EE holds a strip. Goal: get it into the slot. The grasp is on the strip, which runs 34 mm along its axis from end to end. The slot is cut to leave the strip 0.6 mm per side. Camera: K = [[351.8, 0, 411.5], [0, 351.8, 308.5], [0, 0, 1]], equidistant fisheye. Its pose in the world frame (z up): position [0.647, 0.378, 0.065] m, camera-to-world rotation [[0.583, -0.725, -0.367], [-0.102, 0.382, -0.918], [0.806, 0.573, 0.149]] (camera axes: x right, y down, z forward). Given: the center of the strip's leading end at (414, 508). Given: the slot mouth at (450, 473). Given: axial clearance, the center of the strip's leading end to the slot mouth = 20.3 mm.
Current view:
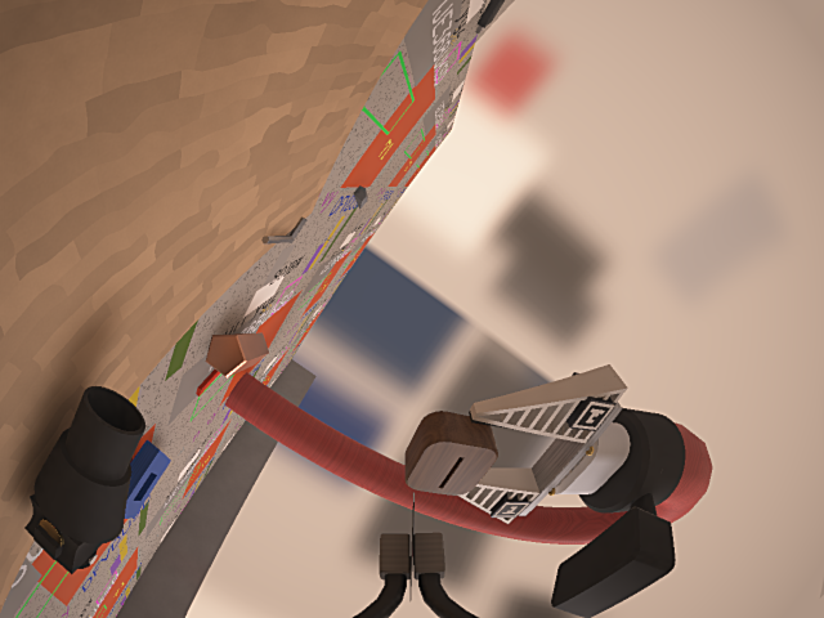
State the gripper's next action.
Tilt the strip's rear end 2.8° to the right, pivoting on its tip. Roll it 18.7° clockwise, as seen from its rear end. Shift the strip 15 mm to the right and 8 mm away from the viewer. Then guide it straight in.
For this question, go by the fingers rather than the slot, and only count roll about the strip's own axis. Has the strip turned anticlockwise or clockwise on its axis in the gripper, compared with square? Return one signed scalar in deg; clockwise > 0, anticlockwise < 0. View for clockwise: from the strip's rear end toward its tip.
0.0
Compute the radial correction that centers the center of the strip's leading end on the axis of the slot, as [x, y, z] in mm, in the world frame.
[3.8, -2.3, 16.2]
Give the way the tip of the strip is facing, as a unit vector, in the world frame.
[0.01, -1.00, -0.09]
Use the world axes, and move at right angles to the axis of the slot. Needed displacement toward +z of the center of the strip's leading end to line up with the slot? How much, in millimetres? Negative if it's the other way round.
16
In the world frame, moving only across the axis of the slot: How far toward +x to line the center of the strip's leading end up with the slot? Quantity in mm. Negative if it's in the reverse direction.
4
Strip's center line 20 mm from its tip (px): (412, 556)
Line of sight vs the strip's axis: 58.8°
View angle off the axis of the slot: 54.7°
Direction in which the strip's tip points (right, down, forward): [0.04, -0.44, 0.90]
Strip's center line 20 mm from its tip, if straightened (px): (415, 557)
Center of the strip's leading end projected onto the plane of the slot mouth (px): (413, 465)
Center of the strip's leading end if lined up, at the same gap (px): (455, 515)
